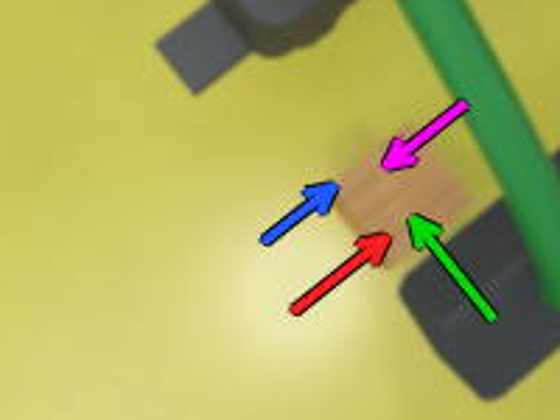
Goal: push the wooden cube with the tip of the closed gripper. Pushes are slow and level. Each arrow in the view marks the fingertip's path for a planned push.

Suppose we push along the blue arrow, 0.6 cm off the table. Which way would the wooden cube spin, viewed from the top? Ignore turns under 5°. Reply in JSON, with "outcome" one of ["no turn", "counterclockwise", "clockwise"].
{"outcome": "clockwise"}
